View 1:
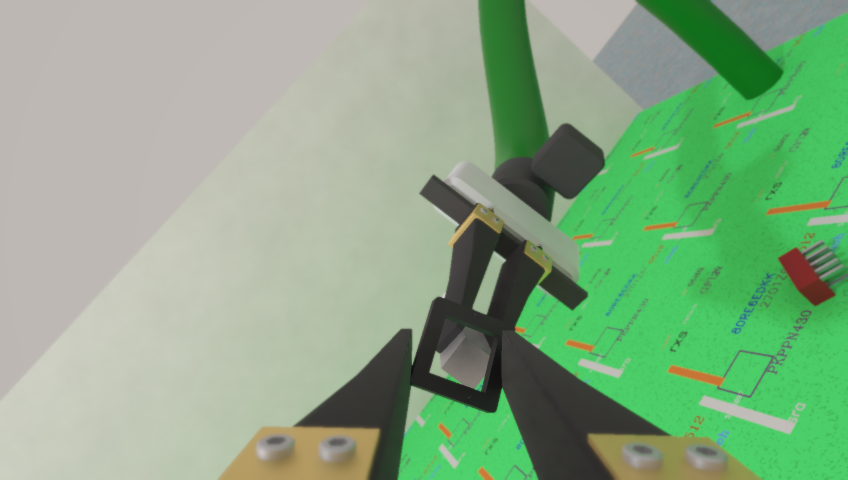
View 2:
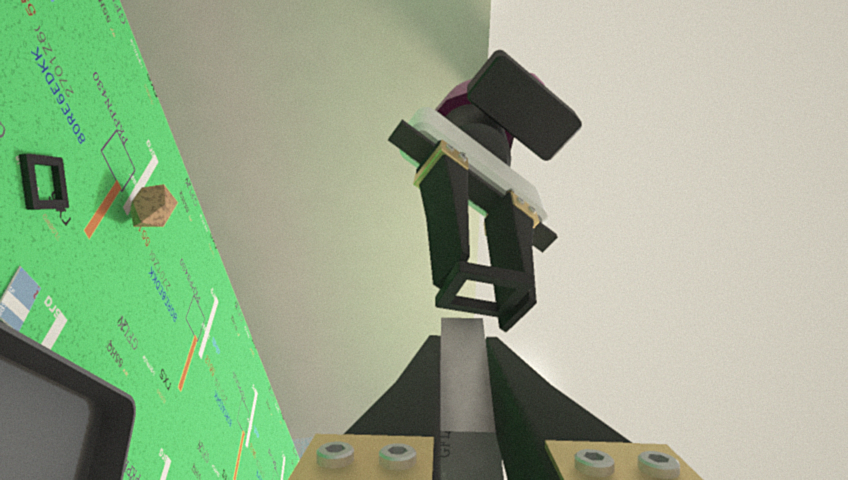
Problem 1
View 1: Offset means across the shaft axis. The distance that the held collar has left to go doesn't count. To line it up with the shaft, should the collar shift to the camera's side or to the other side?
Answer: the other side
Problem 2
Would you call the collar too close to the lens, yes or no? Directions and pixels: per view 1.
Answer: Yes
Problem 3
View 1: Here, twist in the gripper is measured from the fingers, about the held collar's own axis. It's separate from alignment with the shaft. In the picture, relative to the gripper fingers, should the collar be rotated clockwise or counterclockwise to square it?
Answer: It should be rotated counterclockwise.
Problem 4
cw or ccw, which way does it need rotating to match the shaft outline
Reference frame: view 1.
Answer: cw
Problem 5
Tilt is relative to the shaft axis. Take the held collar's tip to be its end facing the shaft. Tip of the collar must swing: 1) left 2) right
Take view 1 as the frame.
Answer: 2
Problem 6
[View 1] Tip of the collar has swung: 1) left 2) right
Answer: 1
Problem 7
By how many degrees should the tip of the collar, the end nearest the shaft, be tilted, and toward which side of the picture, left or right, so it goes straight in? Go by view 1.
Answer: 22° to the right
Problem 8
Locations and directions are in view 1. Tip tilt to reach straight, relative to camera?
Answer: 18° toward the camera.
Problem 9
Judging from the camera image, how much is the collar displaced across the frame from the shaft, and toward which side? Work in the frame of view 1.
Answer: 2 mm toward the left
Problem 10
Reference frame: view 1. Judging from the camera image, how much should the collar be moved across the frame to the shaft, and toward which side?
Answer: 2 mm toward the right
